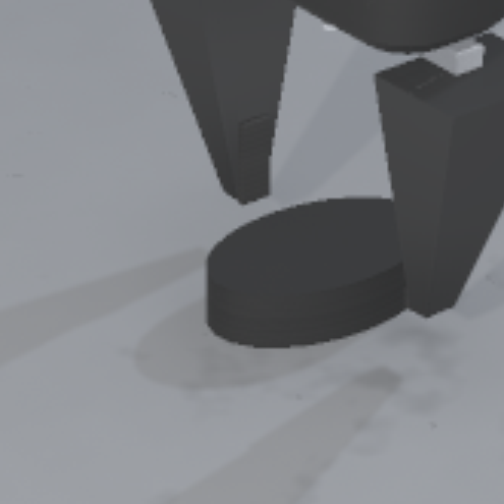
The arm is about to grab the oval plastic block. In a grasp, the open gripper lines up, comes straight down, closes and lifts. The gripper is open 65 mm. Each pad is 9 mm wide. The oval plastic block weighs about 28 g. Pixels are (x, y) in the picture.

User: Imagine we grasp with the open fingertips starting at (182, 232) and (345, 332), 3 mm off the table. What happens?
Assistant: It's held firmly, and lifts cleanly.
